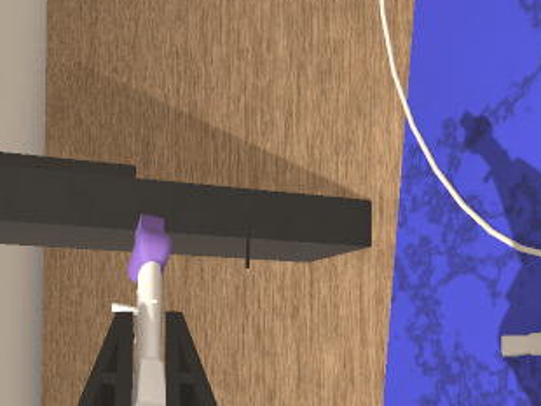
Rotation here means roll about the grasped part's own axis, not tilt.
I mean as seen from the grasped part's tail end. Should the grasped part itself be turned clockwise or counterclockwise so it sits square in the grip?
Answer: counterclockwise
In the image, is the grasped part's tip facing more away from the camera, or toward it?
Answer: away
